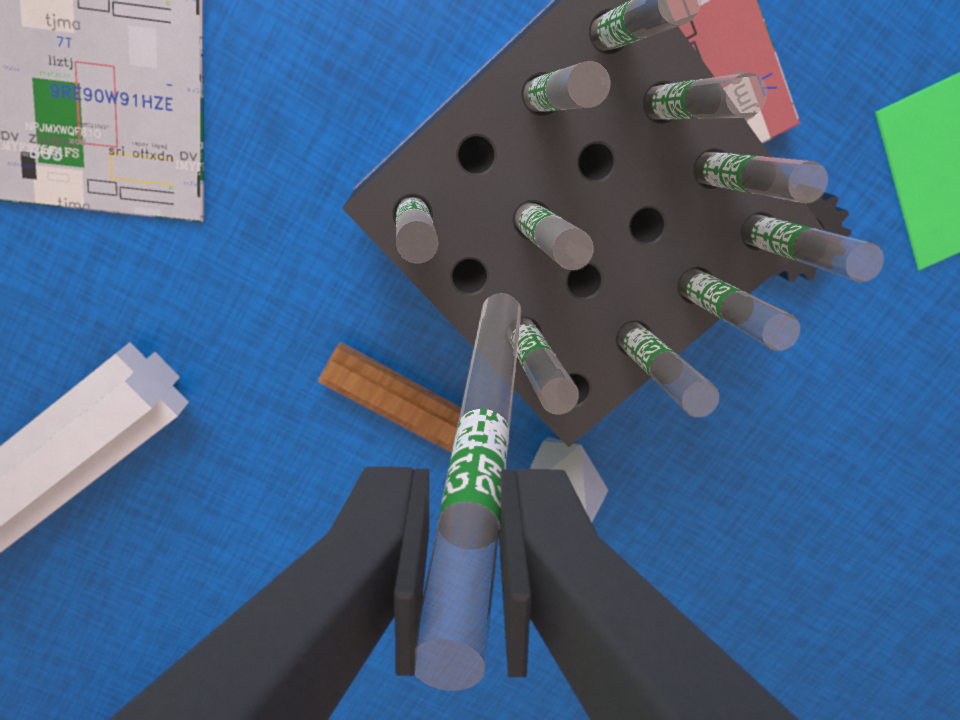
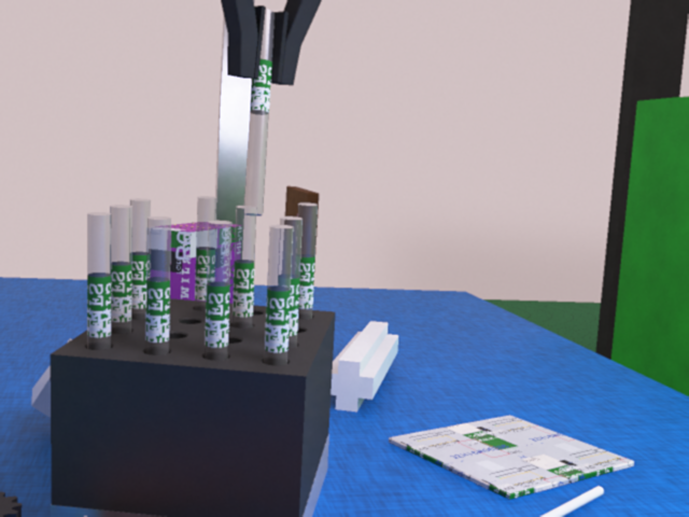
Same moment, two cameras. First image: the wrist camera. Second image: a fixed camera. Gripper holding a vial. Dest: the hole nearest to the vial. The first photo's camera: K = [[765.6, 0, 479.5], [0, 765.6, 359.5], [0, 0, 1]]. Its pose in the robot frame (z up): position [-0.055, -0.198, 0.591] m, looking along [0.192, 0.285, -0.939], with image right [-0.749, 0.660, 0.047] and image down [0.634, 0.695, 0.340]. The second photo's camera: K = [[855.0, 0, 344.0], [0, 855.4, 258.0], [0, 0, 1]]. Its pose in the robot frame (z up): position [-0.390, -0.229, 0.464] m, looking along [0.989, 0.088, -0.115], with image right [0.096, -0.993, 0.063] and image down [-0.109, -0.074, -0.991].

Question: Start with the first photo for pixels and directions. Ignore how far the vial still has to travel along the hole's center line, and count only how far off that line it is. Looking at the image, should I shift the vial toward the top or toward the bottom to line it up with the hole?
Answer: Shift it toward the bottom of the image.
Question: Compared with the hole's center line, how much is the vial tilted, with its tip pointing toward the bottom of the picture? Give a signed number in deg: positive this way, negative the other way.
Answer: -12
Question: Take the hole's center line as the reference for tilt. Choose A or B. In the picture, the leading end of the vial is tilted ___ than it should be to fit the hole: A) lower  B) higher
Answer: B
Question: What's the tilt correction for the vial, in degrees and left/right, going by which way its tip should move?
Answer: 11° left
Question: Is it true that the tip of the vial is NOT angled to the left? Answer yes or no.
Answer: yes
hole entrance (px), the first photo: (469, 276)
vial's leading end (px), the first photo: (501, 309)
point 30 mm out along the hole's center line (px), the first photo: (481, 301)
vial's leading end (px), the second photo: (253, 214)
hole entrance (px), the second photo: (253, 312)
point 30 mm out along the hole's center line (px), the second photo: (255, 244)
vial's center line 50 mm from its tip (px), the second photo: (260, 99)
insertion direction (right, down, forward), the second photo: [-0.06, 0.98, 0.19]
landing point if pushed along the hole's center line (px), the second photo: (249, 313)
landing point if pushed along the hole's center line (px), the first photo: (480, 271)
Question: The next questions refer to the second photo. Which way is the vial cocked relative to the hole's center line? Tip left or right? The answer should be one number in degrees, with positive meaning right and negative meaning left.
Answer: -1
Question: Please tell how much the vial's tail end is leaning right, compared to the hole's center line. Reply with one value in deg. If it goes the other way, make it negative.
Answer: 1
